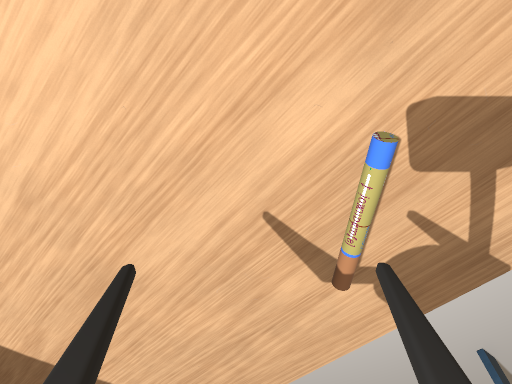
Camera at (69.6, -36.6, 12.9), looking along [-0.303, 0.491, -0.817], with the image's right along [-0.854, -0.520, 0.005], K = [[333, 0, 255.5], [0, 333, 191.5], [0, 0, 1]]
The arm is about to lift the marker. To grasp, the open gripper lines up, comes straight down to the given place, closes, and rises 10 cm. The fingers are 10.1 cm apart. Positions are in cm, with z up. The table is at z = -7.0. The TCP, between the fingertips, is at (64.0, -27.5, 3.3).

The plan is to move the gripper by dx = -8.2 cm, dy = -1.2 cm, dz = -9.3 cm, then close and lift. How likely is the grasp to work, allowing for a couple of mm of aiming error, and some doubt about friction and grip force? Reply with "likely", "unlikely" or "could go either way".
could go either way

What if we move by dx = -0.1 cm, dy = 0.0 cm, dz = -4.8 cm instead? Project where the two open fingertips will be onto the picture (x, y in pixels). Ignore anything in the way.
(163, 200) and (351, 199)
